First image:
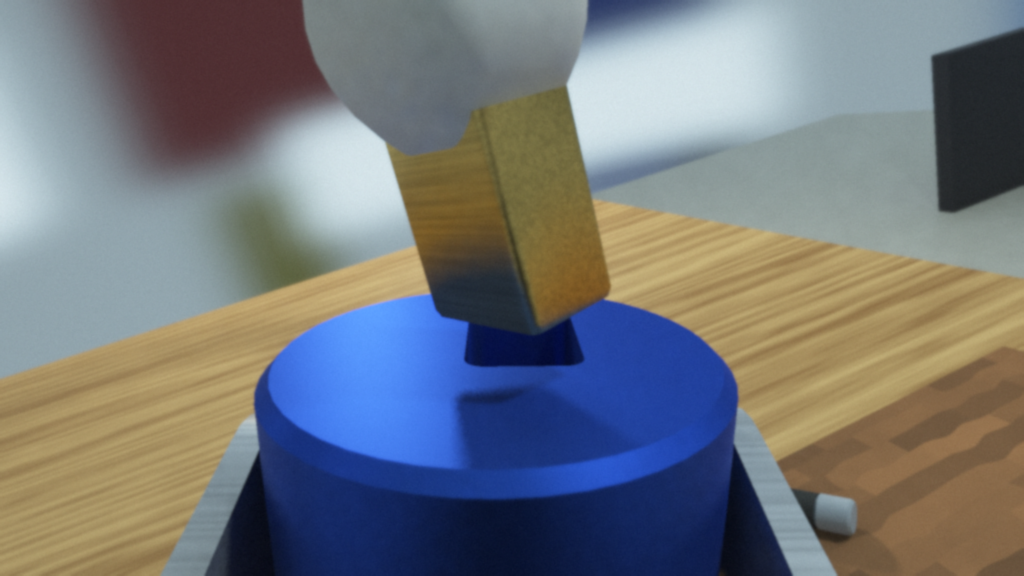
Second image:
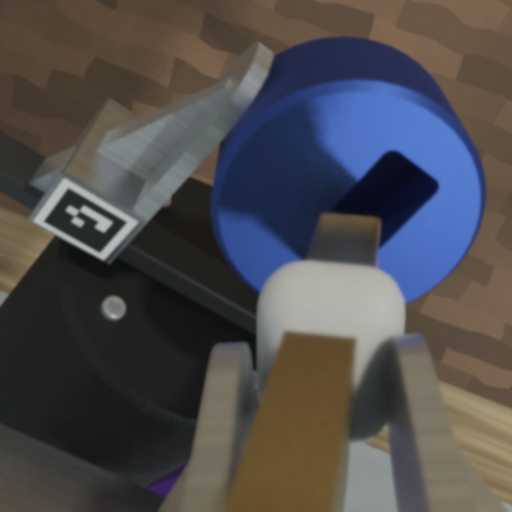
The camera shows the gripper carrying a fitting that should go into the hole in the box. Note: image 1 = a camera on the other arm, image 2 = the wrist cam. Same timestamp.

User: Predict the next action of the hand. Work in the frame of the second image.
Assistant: Swing the fitting's rear end 9° right and 11° farther from the camera, pivoting on its tip. Roll it 38° clockwise, as seen from its rear end. Shift the fitting 7 mm right and 5 mm closer to the camera. Then push it straight in.

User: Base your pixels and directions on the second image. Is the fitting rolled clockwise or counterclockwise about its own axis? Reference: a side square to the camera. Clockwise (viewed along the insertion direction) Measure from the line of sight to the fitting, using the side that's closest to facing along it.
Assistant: counterclockwise

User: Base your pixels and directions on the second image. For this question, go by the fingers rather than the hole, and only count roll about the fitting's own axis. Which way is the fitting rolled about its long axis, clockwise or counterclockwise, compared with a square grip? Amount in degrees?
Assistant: clockwise, 4°
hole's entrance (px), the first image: (521, 333)
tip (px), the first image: (520, 305)
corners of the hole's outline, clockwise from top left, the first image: (470, 308), (566, 307), (587, 365), (462, 367)
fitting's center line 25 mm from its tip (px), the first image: (444, 16)
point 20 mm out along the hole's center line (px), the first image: (522, 139)
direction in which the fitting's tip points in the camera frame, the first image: [0.25, 0.93, 0.27]
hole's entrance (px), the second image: (380, 204)
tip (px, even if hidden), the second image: (348, 258)
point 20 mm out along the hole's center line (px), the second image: (401, 279)
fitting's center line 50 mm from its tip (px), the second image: (297, 503)
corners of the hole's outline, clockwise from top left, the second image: (391, 145), (444, 185), (371, 257), (318, 222)
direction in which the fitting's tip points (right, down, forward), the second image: [0.14, -0.38, 0.91]
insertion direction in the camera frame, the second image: [-0.05, -0.52, 0.85]
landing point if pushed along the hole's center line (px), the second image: (344, 237)
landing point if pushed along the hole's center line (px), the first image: (520, 365)

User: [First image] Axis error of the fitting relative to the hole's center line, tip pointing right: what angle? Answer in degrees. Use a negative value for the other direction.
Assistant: 14

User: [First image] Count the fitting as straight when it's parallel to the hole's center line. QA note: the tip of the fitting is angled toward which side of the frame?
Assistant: Right
